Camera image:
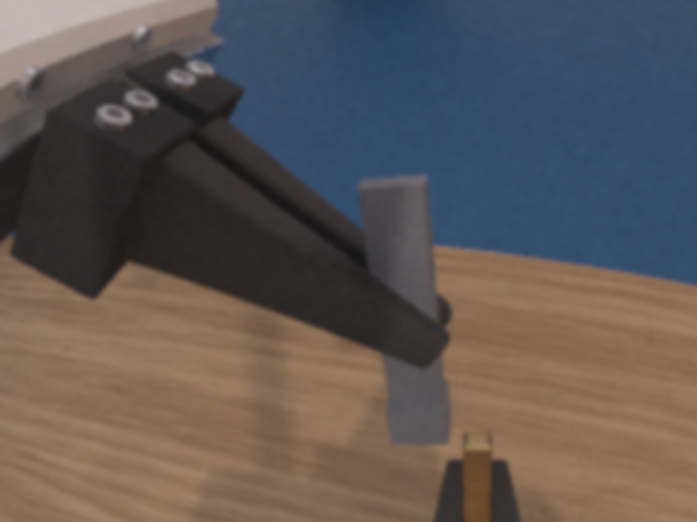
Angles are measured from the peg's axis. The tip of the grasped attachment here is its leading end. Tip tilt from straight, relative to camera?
13.3° toward the camera.
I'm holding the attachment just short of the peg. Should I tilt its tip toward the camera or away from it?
Away from the camera.
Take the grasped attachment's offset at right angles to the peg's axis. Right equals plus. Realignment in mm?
11.0 mm
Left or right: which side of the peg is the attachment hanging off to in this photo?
left
